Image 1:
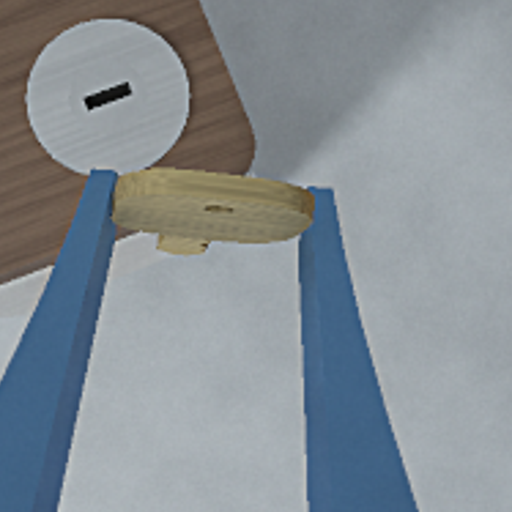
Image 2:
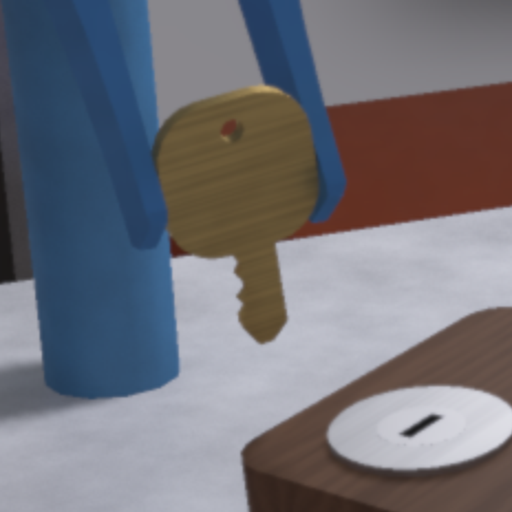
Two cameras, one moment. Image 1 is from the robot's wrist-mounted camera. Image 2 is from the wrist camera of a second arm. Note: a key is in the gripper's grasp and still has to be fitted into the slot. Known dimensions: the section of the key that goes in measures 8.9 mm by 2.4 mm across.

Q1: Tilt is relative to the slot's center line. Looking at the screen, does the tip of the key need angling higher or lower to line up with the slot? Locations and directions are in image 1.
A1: Higher
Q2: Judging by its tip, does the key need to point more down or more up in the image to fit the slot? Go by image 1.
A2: up
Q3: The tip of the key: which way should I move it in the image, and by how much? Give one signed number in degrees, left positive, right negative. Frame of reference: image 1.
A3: -4°
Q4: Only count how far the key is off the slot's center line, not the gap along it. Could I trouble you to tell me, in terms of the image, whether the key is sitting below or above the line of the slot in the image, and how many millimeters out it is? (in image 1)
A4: Below, 29.8 mm
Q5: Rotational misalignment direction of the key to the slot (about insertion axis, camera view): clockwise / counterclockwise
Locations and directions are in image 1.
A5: clockwise
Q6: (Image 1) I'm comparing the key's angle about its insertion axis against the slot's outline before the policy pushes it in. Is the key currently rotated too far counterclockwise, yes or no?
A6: No.
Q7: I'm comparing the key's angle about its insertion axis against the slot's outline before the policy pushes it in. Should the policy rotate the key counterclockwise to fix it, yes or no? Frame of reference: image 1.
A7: Yes.
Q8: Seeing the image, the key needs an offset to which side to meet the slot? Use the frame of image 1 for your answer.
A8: The left
